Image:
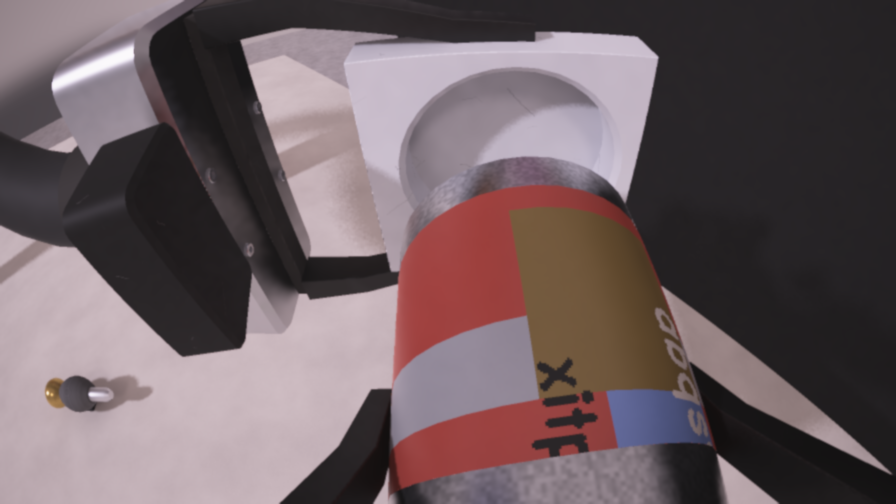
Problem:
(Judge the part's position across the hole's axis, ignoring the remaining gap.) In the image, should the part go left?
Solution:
No

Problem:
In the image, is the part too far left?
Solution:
Yes

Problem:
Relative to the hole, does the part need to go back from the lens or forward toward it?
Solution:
Forward toward the lens, 9 mm.

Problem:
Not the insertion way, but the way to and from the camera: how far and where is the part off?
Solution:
9 mm too far from the camera

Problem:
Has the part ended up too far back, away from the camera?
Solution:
Yes
